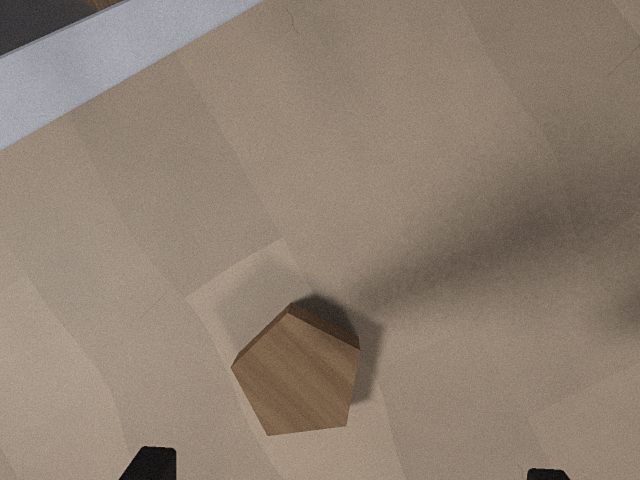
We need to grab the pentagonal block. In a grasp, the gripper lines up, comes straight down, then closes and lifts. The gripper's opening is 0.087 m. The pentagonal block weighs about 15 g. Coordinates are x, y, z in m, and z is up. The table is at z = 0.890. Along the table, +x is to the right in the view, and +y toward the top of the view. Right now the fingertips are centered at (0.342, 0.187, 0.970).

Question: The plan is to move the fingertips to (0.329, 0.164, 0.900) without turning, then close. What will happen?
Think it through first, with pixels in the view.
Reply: Open fingertips: (200, 419) and (421, 432)
Their height above the table: 0.010 m
Way in: clear.
The fingers overlap it by 0.006 m from their tips.
They meet a corner or a slope.
That's too steep for friction to hold.
Answer: It slips out as the fingers close.

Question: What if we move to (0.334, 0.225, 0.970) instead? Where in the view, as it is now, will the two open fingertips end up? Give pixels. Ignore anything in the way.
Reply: (137, 321) and (497, 339)

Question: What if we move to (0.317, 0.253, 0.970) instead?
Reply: (61, 207) and (430, 223)
